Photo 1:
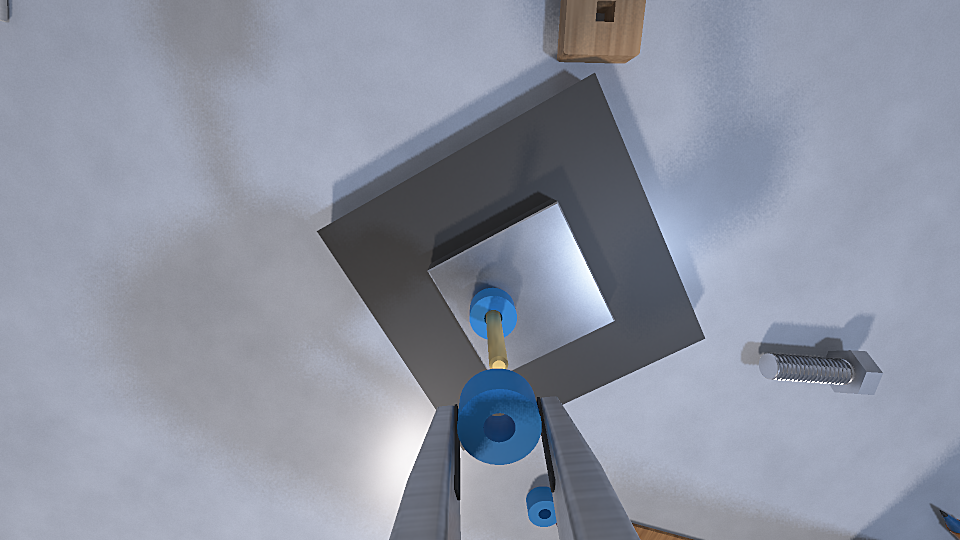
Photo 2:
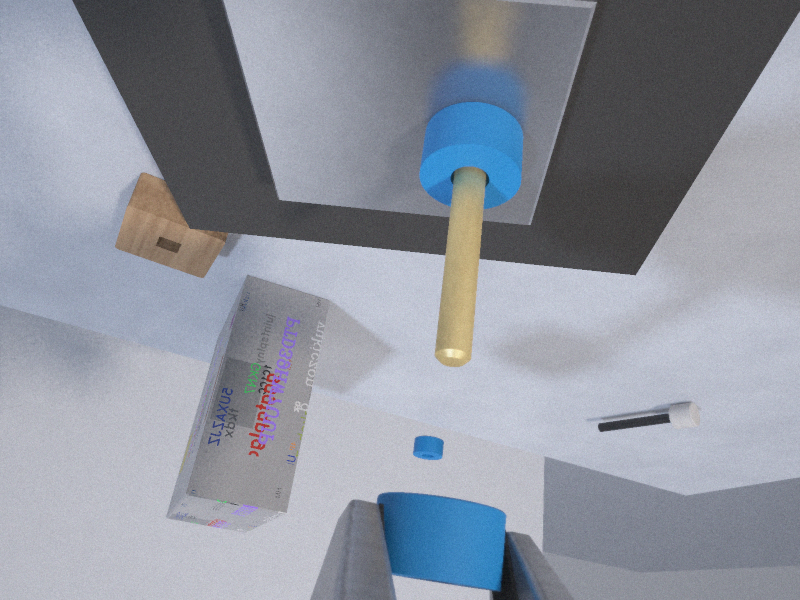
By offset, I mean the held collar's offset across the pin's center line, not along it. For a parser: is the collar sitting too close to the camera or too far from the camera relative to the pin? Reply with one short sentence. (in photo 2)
It is too far from the camera.
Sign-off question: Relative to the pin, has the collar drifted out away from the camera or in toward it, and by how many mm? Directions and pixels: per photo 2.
Out away from the camera, 3.2 mm
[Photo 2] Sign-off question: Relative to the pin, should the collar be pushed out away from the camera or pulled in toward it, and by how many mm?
In toward the camera, 3.2 mm
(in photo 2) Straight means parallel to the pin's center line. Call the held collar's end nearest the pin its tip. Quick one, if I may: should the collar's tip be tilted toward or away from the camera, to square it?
Away
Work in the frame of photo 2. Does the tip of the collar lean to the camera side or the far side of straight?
It leans to the camera side, by 4°.
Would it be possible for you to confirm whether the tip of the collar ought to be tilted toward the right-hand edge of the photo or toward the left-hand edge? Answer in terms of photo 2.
It ought to be tilted toward the left-hand edge.
